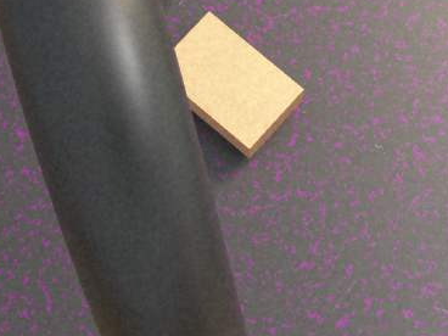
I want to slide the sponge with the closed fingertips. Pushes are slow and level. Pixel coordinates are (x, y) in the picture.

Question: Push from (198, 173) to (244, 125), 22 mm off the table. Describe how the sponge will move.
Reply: It slides, and turns counterclockwise by about 15° (seen from above).
